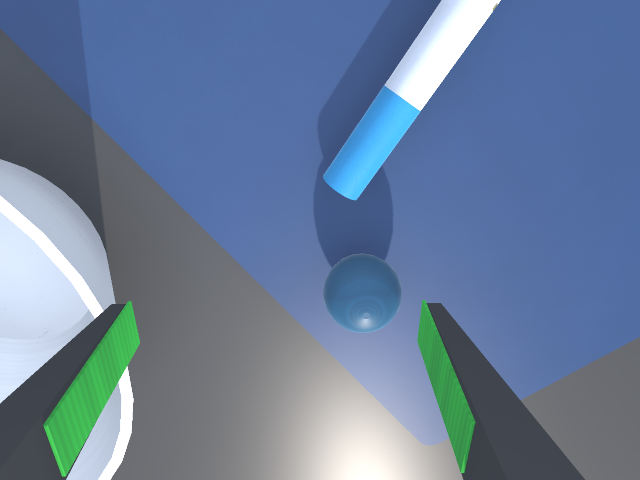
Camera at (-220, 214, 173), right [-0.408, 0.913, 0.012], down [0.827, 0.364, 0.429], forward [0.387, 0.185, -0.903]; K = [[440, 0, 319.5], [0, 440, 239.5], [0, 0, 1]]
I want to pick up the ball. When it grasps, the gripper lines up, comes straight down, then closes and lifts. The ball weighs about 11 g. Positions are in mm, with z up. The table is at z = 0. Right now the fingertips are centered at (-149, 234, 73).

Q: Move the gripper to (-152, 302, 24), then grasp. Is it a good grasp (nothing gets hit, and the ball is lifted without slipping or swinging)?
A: No

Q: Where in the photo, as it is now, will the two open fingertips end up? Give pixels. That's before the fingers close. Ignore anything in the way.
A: (350, 300) and (544, 300)

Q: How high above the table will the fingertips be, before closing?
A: 24 mm
